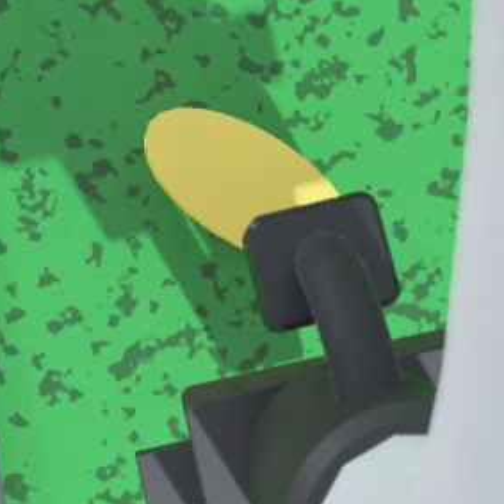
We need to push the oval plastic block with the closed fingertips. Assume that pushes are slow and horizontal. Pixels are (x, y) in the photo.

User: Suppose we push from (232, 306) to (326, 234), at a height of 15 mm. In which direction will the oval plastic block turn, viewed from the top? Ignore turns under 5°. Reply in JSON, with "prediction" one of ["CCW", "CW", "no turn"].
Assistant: {"prediction": "CCW"}
